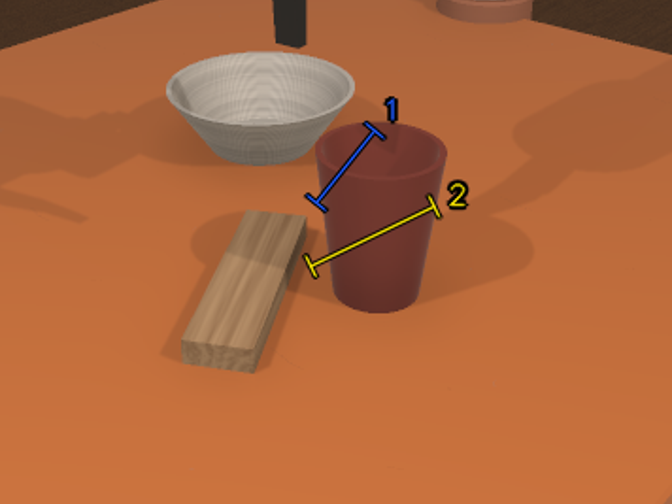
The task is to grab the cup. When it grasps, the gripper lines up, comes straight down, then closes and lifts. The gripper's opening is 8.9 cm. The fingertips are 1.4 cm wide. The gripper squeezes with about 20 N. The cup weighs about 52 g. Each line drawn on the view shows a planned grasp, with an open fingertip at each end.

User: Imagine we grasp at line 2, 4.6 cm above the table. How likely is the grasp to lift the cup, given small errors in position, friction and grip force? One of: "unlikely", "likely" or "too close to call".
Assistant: unlikely
